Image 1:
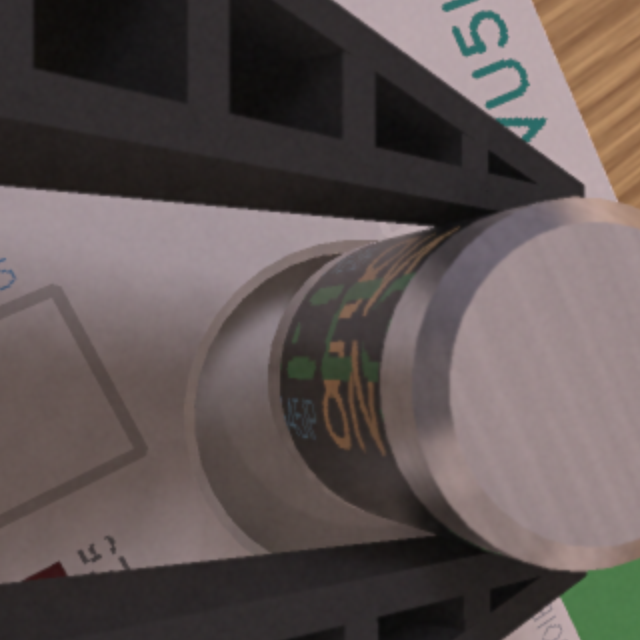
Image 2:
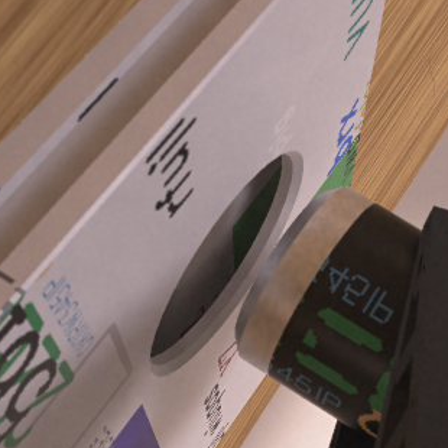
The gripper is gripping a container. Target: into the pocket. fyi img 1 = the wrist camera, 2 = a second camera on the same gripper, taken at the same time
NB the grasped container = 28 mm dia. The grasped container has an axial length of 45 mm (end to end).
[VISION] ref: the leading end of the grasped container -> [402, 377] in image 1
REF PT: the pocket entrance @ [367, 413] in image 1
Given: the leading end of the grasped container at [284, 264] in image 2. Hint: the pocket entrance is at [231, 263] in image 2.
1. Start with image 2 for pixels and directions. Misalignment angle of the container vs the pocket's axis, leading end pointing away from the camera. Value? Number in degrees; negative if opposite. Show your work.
If it were straight, the container would be seen about 79° from end-on
It's seen about 79° from end-on
Its tail end leans 79 - 79 = 0°
Final answer: 0
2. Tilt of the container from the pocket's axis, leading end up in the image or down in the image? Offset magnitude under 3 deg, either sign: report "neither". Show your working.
Leading end at [284, 264]
10 mm back along its center line: [345, 302]
If it were straight, that would be at [345, 301]
The difference has a component of 0.3 px down in the image
At about 7.27 px/mm, that's 0.3 / 7.27 = 0.0 mm
Its tail end leans asin(0.0 / 10) = 0° that way
Final answer: neither
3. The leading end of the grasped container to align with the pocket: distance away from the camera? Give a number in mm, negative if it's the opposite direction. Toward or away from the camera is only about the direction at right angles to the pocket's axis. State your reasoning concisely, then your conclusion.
Image 2: leading end at [284, 264], pocket at [231, 263]
Image 1: leading end at [402, 377], pocket at [367, 413]
Let g be the gap along the axis, d the offset away from image 2's camera, and s the offset downward in image 2
s ≈ -3.7 mm
In image 2 it looks 6.2 mm out along the axis: 0.97 g + 0.24 d = 6.2
In image 1 it looks 3.1 mm out along the axis: 0.3 g + 0.75 d - 0.59 s = 3.1
Solving: g = 6.8 mm, d = -1.5 mm
Final answer: 1.5
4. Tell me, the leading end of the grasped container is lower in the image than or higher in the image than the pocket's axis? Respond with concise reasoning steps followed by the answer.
Leading end at [284, 264], pocket at [231, 263]
Gap along the axis ≈ 6.8 mm
Pushed straight in, it lands at [243, 239]
Its miss has a component of 26.8 px up in the image
Scale that way ≈ 7.16 px/mm
Offset = 26.8 / 7.16 = 3.7 mm
Final answer: Higher
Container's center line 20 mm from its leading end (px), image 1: [476, 380]
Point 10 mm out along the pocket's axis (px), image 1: [398, 415]
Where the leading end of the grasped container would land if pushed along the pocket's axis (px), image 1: [381, 377]
